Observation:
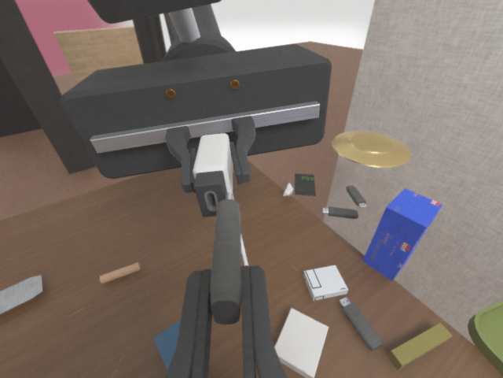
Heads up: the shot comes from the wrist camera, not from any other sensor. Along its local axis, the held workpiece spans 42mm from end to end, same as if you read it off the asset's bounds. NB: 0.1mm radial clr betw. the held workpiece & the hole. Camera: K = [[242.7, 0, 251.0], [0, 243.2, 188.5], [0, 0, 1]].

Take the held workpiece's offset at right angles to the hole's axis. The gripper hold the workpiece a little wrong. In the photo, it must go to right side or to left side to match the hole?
Left side

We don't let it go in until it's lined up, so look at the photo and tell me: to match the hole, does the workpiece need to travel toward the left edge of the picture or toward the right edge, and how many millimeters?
Toward the left edge, 6.5 mm

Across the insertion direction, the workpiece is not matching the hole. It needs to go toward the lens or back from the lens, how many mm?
Back from the lens, 1.3 mm.

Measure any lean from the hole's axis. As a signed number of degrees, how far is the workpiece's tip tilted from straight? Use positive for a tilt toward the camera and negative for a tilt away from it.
-3°

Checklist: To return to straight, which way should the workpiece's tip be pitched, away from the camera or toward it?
The tip should be pitched 3° toward the camera.
